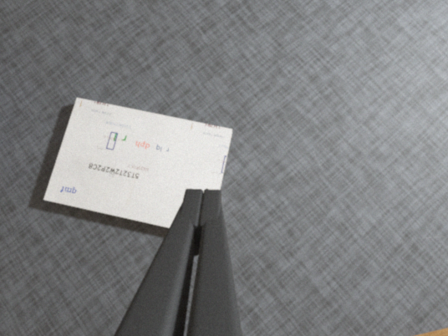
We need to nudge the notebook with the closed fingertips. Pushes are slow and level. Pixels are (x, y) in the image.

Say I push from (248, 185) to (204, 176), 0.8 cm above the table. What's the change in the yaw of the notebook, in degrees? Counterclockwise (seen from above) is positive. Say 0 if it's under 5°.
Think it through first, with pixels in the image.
In the image, it goes mostly left.
The center of mass is at (141, 164).
The push's line passes through the center of mass.
Pushing left, through the center of mass, slides it with almost no turn.
Answer: 0
